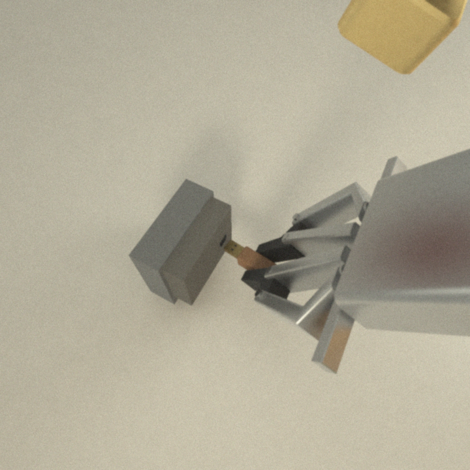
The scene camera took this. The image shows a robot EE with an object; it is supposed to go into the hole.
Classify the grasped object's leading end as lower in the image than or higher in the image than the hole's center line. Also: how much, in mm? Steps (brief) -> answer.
Tip at (227, 246), hole at (223, 241)
Gap along the axis ≈ 3.3 mm
Pushed straight in, it lands at (223, 243)
Its miss has a component of 2.6 px down in the image
Scale that way ≈ 1.49 px/mm
Offset = 2.6 / 1.49 = 1.7 mm
=> lower, 1.7 mm

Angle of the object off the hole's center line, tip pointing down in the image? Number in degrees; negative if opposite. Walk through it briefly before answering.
Tip at (227, 246)
20 mm back along its center line: (251, 261)
If it were straight, that would be at (254, 259)
The difference has a component of 2.9 px down in the image
At about 1.52 px/mm, that's 2.9 / 1.52 = 1.9 mm
Its rear end leans asin(1.9 / 20) = 5° that way, so its tip points up in the image
=> -5

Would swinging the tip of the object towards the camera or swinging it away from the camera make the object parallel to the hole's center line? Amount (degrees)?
towards, 8°

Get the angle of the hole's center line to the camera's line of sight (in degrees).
76°

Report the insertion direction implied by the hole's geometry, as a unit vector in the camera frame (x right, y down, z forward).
[-0.88, -0.42, 0.23]

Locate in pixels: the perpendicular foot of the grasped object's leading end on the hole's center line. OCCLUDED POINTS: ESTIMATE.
(227, 243)

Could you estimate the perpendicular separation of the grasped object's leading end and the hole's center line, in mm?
4.4 mm
